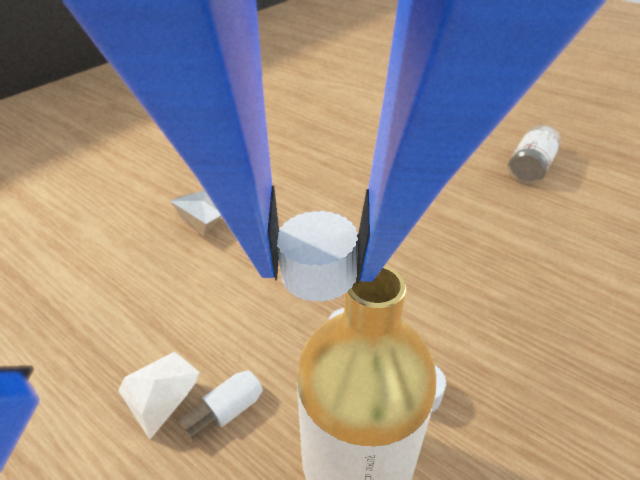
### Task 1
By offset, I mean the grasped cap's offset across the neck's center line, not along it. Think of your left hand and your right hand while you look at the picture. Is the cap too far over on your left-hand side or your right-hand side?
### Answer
It's too far over on the left-hand side.

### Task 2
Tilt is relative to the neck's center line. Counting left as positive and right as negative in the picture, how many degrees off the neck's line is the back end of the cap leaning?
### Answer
3°
